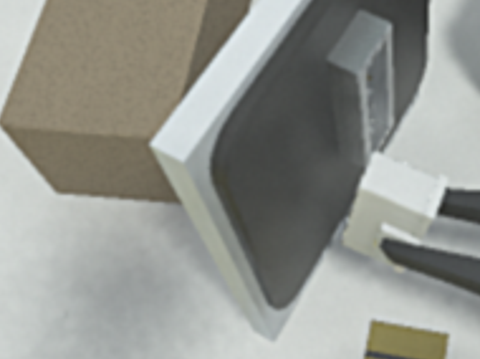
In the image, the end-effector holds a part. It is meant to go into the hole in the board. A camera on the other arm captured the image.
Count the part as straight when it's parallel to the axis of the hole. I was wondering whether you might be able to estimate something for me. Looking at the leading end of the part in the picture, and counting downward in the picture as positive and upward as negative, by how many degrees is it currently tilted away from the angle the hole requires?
+3°

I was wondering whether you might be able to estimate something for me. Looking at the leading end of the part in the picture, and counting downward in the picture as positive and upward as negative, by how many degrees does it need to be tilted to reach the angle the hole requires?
-3°

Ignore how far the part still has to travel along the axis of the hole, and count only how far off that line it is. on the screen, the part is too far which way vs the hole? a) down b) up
a

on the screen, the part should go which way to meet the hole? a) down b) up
b

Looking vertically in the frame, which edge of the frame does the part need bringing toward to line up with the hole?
The top edge

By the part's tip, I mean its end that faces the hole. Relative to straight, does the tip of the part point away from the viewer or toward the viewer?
toward
